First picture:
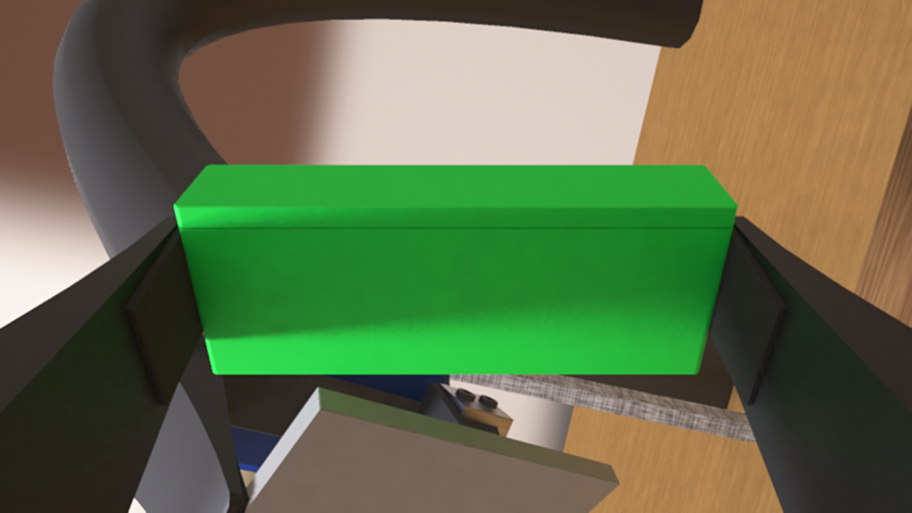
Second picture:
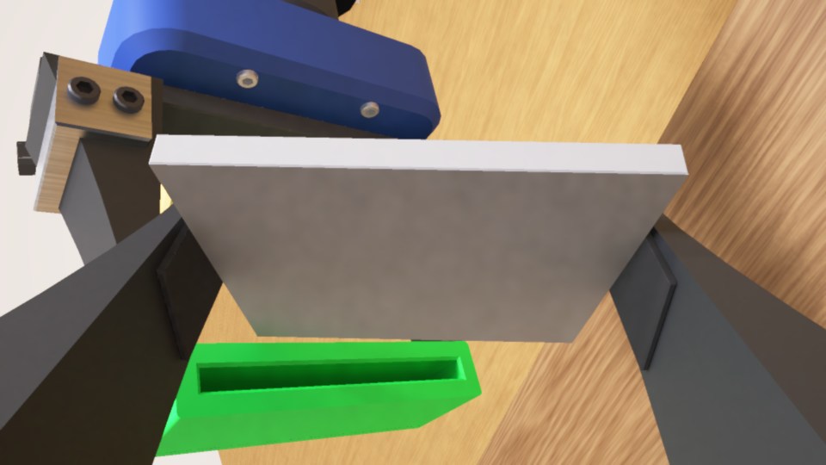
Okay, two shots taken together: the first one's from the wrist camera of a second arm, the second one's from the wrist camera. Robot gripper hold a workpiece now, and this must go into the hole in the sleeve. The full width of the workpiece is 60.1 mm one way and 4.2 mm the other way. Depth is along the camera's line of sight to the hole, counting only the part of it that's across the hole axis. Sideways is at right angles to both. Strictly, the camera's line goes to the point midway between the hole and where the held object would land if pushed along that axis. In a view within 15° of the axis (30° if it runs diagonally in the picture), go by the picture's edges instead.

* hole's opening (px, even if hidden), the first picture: (455, 344)
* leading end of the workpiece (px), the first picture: (487, 440)
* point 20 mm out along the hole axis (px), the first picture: (455, 441)
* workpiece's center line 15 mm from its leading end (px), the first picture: (437, 494)
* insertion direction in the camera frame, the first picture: [0.00, -0.86, -0.51]
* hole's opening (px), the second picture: (349, 372)
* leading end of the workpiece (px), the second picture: (414, 329)
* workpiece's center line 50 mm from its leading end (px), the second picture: (417, 182)
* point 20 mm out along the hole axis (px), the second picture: (400, 334)
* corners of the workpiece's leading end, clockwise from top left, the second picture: (260, 316), (569, 322), (572, 343), (257, 336)
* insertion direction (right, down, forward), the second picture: [-0.54, 0.51, 0.67]
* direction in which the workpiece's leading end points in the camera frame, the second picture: [0.00, 0.50, 0.87]
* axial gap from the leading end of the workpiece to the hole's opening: 18 mm
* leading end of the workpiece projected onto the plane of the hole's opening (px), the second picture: (368, 363)
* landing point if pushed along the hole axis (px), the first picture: (490, 352)

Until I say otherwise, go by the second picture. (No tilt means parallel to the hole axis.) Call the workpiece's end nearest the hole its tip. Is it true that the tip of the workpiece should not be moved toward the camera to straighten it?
No

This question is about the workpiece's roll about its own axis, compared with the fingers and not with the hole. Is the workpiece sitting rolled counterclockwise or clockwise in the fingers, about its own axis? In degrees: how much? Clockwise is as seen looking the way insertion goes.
0°

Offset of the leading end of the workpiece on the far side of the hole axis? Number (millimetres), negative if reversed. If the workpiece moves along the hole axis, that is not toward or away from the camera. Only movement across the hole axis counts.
5

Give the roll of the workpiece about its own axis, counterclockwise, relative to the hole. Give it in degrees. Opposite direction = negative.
-15

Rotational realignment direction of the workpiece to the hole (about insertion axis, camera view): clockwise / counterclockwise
counterclockwise

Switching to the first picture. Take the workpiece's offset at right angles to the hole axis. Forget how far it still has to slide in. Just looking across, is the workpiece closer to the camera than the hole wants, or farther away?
closer

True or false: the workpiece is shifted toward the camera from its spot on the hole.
True
